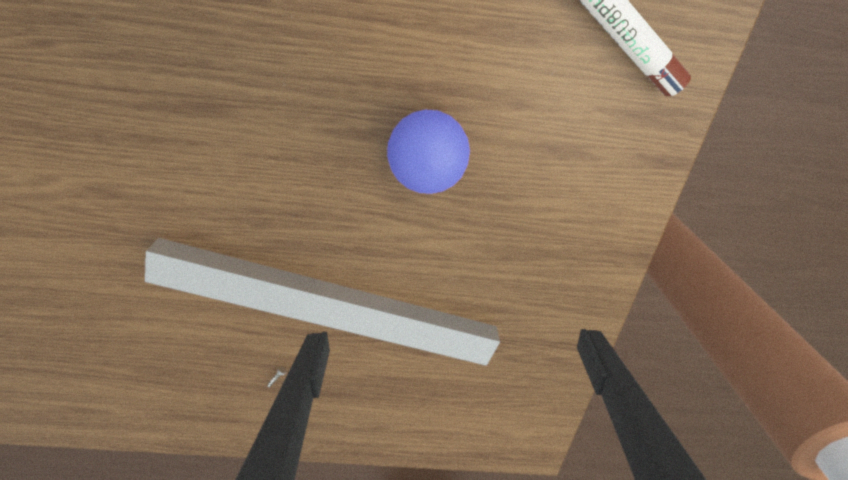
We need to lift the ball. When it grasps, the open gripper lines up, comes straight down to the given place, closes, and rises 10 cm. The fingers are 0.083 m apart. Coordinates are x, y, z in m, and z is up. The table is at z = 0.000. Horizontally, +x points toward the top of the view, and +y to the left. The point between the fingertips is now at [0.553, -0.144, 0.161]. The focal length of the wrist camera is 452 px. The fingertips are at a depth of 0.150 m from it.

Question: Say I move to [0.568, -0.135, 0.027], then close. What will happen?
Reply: It's held firmly, and lifts cleanly.
